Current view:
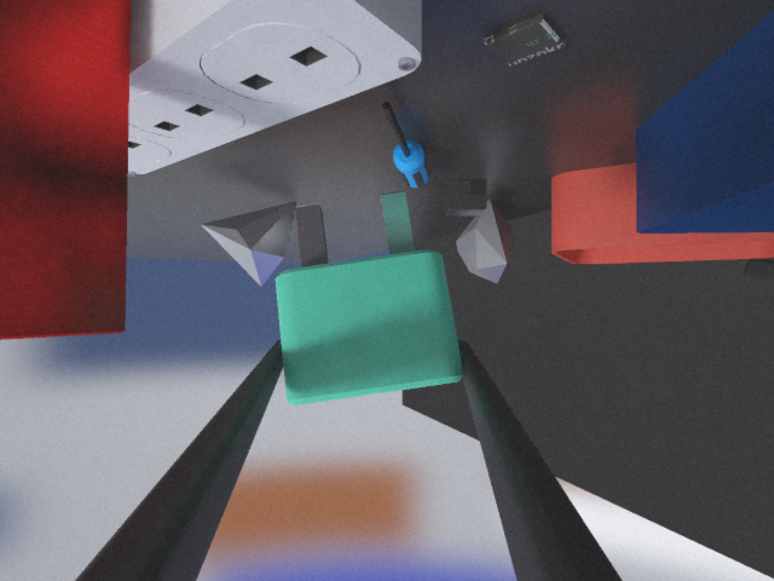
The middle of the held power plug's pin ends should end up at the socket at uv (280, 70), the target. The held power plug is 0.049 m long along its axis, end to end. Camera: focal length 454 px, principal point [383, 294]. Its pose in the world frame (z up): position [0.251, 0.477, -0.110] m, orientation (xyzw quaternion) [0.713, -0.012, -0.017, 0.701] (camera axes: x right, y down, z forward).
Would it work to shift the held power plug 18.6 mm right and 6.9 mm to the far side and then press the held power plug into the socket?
No. That move goes the wrong way. Tilt the held power plug's rear end 7° left and 13° to the far side, pivoting on its tip. Turn it 38° counterclockwise, as seen from its rear end. Move the held power plug 18.6 mm left and 6.9 mm to the far side. Then slide it straight in.
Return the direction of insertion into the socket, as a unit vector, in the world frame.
[0.00, 0.00, -1.00]
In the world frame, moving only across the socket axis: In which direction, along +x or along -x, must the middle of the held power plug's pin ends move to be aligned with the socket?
-x
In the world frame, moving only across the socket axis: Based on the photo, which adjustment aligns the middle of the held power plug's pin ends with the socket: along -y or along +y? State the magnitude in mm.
3.2 mm -y
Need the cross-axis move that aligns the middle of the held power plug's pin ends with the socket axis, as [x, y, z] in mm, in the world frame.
[-19.6, -3.2, 0.0]
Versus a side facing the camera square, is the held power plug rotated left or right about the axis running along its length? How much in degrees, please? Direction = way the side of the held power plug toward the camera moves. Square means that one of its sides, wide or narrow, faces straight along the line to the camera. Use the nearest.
2° left
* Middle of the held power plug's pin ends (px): [350, 201]
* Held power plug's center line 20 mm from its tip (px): [360, 274]
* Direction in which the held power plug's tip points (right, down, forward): [-0.14, -0.97, 0.22]
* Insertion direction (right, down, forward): [0.01, -1.00, 0.02]
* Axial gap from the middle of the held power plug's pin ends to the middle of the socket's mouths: 36.1 mm
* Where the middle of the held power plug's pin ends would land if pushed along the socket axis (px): [351, 63]
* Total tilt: 15°
